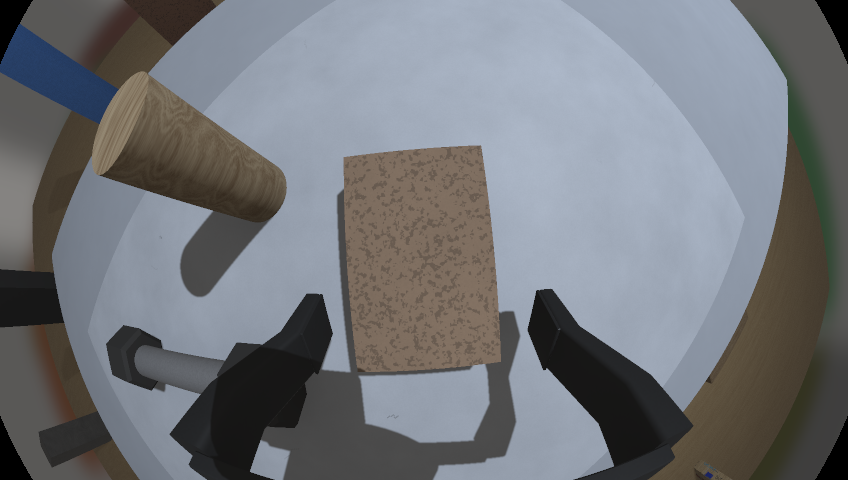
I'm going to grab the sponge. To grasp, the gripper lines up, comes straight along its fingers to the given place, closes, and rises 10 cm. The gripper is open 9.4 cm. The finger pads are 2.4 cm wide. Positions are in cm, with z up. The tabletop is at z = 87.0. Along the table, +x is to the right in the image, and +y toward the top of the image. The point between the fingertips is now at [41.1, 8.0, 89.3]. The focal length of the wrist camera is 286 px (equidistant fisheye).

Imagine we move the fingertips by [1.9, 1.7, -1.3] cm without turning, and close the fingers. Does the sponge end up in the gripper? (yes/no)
no

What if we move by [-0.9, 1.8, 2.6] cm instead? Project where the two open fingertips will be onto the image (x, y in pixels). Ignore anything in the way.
[284, 278] and [534, 275]
